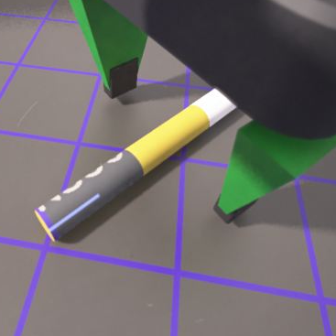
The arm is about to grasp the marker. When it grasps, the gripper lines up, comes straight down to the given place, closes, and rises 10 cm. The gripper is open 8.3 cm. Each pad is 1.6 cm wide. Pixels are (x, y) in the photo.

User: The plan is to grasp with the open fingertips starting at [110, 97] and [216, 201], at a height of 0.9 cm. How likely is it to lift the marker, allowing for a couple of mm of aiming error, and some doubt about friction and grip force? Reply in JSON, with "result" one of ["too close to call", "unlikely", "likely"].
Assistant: {"result": "too close to call"}
